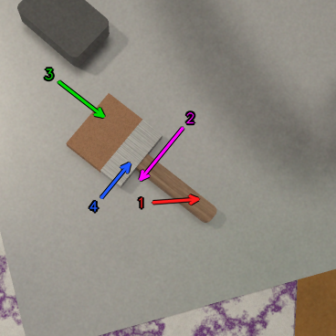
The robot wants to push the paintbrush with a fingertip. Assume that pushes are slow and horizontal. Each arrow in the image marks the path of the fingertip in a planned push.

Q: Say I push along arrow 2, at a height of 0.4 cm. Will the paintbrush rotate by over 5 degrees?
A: Yes
